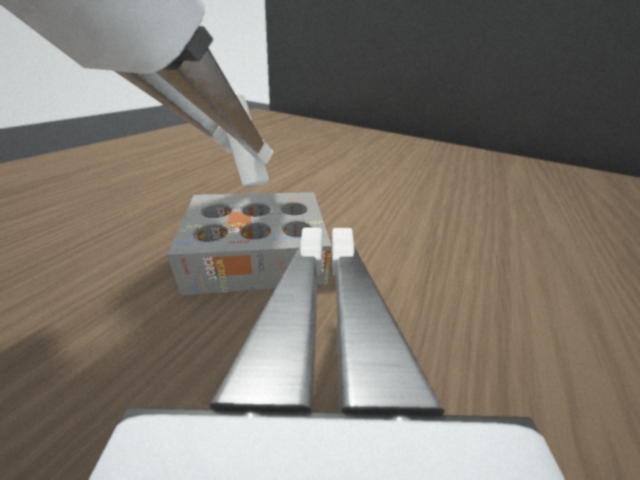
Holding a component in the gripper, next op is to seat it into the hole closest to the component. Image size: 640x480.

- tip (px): (256, 185)
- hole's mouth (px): (256, 208)
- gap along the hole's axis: 0.0148 m
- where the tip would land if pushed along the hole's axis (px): (258, 202)

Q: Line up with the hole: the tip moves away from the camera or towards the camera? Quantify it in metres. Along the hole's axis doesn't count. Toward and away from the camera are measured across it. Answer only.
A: towards, 0.0097 m

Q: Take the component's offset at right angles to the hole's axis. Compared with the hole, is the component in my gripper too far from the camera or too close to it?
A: It's too far from the camera.
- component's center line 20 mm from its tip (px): (248, 158)
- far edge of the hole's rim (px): (255, 202)

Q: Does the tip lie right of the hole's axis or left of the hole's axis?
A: right

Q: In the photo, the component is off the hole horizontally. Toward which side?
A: The right side

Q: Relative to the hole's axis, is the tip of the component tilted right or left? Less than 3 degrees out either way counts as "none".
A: right

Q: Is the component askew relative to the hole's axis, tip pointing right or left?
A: right

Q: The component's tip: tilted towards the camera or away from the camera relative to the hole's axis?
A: towards

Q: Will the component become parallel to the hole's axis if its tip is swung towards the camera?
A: no
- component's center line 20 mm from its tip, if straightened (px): (254, 158)
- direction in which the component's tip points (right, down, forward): [0.26, 0.95, 0.17]
